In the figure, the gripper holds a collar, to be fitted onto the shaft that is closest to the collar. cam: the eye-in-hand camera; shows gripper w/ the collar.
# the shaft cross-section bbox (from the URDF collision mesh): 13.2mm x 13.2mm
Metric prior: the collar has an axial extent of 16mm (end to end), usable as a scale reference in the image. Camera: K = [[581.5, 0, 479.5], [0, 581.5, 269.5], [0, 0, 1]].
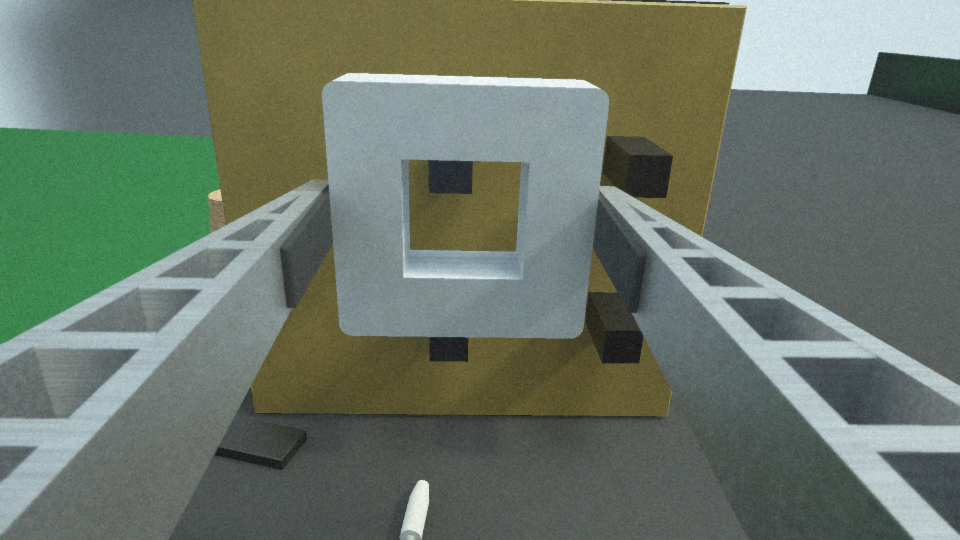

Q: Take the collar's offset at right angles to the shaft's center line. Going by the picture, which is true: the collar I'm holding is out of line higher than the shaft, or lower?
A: higher

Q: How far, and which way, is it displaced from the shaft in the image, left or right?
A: 4.1 mm right

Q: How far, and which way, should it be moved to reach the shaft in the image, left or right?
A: 4.1 mm left

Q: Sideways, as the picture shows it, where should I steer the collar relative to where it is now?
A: Further left
